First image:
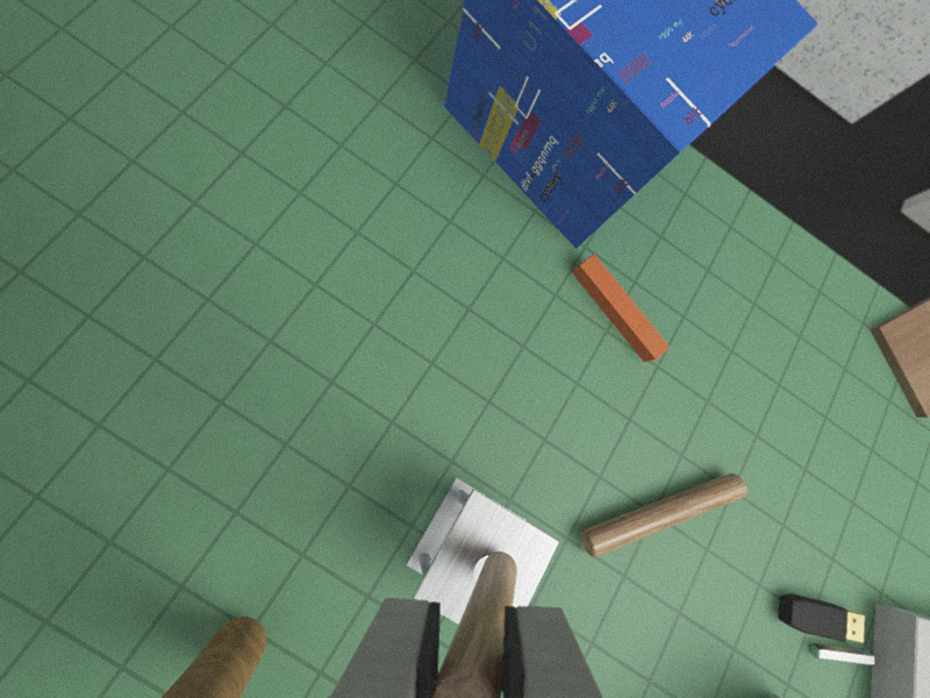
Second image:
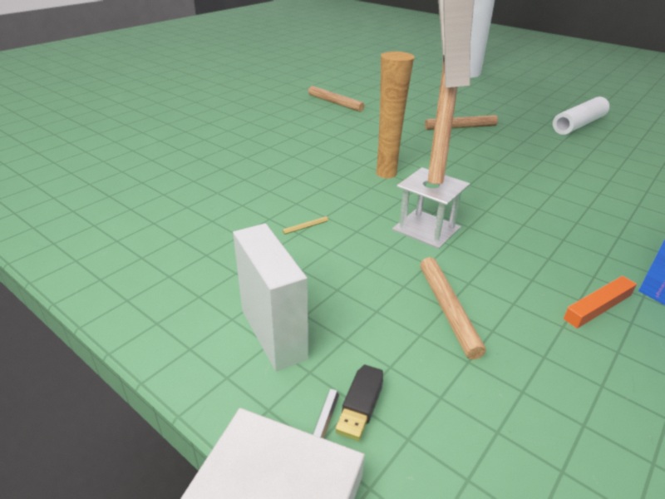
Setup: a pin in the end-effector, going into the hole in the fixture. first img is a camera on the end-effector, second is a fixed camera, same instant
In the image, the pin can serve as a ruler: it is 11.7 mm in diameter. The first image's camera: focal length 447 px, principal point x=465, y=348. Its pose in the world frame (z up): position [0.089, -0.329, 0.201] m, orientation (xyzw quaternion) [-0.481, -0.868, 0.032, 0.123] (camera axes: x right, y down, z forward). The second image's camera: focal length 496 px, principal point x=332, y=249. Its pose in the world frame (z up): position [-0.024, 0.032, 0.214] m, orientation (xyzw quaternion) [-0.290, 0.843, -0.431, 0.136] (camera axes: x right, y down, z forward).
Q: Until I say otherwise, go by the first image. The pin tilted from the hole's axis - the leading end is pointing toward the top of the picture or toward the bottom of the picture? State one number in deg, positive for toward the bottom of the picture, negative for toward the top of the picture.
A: 1

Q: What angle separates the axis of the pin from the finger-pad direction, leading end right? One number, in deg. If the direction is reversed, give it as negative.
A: 7

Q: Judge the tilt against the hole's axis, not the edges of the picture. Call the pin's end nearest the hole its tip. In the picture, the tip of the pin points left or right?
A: right

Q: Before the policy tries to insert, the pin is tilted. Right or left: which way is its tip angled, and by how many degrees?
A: Right, 19 degrees

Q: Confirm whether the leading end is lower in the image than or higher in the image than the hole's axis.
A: Higher
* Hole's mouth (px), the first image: x=491, y=574
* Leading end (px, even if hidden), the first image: x=500, y=569
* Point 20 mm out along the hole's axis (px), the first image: x=506, y=595
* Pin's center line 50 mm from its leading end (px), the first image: x=484, y=628
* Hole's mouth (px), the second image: x=431, y=184
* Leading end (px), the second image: x=435, y=182
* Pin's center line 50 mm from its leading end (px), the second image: x=445, y=111
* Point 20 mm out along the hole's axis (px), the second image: x=435, y=159
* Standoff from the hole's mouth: 3 mm
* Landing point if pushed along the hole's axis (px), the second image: x=434, y=186
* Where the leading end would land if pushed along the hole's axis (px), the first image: x=498, y=566

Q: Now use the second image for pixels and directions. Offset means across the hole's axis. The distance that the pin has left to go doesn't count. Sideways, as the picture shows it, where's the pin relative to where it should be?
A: Too far right
